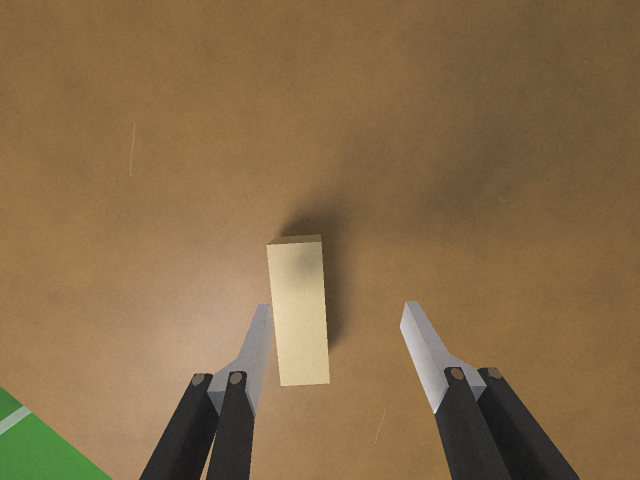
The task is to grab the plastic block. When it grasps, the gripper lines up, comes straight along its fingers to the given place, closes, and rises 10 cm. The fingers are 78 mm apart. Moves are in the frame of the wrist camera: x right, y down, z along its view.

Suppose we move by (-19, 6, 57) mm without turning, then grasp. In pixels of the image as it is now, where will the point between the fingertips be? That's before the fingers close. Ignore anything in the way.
(310, 300)

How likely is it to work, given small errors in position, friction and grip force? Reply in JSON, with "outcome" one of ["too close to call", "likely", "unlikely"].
{"outcome": "likely"}
